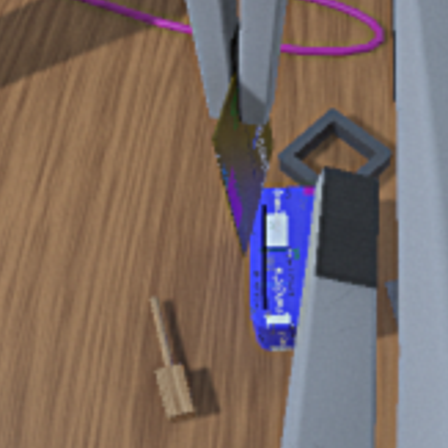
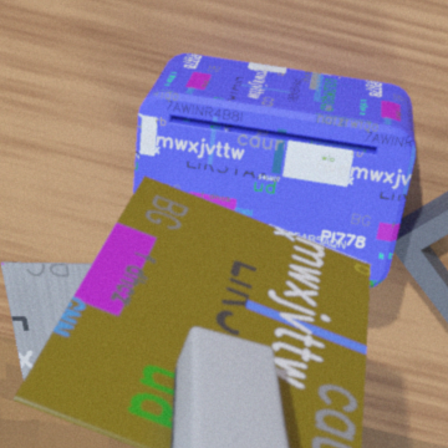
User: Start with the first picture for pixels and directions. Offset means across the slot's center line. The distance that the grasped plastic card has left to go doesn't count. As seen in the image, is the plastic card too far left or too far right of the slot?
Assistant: Too far right
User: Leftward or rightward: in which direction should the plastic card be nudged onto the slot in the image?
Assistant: Leftward
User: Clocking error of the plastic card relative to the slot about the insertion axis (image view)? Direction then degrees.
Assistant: CW 13 deg
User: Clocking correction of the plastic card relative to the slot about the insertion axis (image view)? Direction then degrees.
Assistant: CCW 13 deg
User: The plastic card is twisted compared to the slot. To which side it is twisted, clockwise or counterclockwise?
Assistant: Clockwise
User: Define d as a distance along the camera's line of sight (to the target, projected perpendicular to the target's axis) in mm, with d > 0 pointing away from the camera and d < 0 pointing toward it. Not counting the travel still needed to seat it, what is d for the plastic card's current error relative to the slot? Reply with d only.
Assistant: 1.5
